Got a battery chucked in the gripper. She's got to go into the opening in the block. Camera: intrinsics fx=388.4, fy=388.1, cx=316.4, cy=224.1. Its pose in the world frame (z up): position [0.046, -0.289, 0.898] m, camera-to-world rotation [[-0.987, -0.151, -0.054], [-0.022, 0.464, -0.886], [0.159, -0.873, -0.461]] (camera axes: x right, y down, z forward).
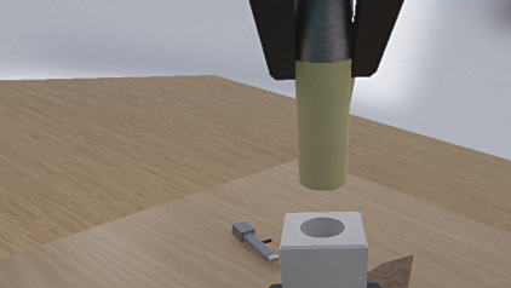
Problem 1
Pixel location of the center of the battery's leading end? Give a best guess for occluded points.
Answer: (322, 180)
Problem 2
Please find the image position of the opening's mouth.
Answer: (322, 227)
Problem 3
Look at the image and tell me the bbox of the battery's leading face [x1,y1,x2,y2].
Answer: [298, 170, 346, 191]
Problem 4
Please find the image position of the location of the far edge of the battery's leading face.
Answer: (322, 170)
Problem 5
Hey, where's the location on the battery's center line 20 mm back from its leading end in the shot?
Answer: (322, 113)
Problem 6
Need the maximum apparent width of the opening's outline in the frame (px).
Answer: 45
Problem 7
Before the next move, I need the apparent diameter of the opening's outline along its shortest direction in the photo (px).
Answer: 20
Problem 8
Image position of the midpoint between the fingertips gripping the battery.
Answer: (322, 73)
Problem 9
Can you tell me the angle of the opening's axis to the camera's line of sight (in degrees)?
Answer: 63
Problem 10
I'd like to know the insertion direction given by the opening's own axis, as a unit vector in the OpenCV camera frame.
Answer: [0.02, 0.89, 0.45]
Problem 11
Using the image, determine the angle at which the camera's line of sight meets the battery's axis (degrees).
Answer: 63
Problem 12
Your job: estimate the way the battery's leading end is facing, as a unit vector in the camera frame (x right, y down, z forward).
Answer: [0.01, 0.84, 0.55]
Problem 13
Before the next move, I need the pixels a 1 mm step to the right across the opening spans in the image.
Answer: 2.9
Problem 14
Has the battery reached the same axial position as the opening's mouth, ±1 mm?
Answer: no
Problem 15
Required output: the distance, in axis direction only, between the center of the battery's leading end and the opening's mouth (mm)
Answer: 20.4
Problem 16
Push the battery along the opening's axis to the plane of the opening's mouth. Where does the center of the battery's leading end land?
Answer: (323, 240)
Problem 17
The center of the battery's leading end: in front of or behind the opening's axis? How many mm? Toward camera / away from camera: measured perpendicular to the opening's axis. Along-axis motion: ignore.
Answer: 9.3 mm in front
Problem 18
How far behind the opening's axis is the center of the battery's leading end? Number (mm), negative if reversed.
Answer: -9.3
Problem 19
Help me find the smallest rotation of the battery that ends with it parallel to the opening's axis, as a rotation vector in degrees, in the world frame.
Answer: [6, 1, -1]
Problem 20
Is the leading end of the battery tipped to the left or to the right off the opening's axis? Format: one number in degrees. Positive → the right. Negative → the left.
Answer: -1
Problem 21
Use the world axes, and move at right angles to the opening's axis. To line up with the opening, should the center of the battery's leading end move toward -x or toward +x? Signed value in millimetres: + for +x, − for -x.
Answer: 0.5
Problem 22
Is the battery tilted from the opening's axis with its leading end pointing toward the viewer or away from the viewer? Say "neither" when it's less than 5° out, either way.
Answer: away
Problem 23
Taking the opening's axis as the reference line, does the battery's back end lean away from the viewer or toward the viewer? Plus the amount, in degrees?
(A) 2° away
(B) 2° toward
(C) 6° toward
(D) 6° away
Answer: C
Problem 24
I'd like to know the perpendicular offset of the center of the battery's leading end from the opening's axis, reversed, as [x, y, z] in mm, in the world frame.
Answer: [0.5, -9.3, -0.2]
